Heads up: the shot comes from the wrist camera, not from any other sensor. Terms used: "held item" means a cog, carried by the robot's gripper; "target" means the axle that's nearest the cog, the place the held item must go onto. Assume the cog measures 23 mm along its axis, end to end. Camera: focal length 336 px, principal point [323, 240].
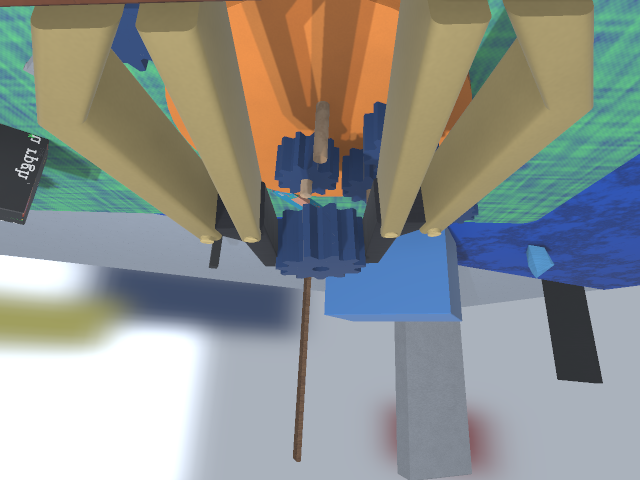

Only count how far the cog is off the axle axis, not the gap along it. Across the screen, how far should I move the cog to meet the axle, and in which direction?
1.3 mm to the left

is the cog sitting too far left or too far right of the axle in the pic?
too far right

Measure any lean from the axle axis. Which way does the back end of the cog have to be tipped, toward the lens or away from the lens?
Away from the lens

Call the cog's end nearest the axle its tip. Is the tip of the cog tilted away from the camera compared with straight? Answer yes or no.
yes

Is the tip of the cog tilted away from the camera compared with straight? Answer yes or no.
yes

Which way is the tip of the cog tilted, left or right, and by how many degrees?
Left, 4 degrees

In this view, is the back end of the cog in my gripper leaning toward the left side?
No
